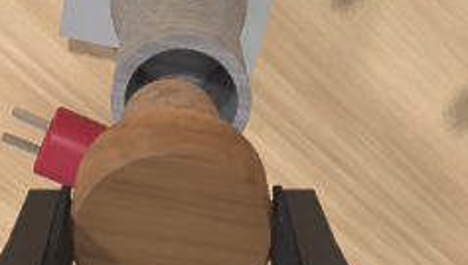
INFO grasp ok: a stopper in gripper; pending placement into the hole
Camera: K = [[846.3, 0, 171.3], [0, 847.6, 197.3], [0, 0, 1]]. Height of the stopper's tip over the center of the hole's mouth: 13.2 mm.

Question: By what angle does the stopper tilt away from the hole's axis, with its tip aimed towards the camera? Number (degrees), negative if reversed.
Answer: 2

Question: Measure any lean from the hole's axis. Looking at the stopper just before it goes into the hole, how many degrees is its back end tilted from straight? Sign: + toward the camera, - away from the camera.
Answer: -2°

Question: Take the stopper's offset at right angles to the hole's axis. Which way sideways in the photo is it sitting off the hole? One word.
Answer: left

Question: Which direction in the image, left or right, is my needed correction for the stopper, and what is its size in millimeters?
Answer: Right, 2 mm

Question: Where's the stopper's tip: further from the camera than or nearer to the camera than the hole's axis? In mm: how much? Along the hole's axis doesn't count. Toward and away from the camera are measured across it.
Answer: Nearer, 1 mm

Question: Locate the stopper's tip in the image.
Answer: (170, 124)

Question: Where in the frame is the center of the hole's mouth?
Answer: (181, 103)

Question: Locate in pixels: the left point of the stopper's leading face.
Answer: (122, 124)

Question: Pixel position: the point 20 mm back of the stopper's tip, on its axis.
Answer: (171, 174)

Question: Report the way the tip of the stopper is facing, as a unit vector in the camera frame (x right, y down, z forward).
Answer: [-0.01, -0.52, 0.85]

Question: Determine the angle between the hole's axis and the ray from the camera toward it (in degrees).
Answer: 23 deg

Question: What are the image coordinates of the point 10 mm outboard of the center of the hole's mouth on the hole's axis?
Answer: (181, 122)

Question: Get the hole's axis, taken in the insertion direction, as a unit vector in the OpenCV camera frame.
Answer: [0.00, -0.49, 0.87]

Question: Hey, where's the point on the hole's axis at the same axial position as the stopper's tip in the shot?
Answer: (181, 129)

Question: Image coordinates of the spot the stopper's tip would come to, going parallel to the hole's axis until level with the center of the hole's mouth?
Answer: (170, 98)

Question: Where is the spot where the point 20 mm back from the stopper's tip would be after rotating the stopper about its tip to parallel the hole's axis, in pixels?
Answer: (170, 170)
